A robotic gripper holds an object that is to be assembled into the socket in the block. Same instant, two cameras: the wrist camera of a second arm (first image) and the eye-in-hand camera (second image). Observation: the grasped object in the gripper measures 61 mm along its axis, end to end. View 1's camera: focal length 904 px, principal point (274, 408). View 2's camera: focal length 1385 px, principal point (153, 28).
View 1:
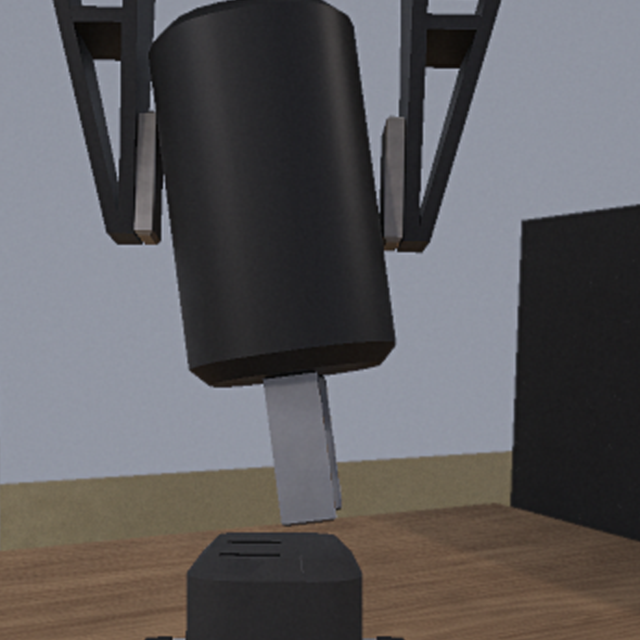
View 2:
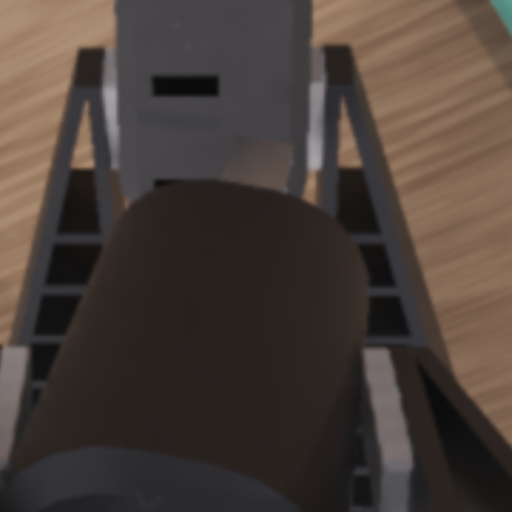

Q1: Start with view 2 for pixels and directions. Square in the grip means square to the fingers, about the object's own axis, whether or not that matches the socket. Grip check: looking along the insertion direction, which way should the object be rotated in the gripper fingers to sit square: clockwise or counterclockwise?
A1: Counterclockwise

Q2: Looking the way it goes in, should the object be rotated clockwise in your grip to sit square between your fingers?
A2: No

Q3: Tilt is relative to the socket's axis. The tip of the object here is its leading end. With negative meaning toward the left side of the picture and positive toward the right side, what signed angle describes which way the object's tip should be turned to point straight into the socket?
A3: -8°

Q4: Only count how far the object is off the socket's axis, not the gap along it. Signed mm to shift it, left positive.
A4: 7.9 mm

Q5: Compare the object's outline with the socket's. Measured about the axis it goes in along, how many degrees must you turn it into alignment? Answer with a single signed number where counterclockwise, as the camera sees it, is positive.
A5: +7 degrees

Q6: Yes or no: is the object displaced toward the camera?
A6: No
